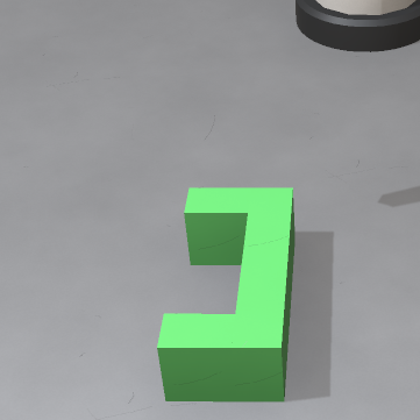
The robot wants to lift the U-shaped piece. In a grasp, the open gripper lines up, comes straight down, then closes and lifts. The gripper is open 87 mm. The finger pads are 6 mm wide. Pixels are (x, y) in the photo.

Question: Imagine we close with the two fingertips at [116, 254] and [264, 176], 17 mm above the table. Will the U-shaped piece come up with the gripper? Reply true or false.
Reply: false
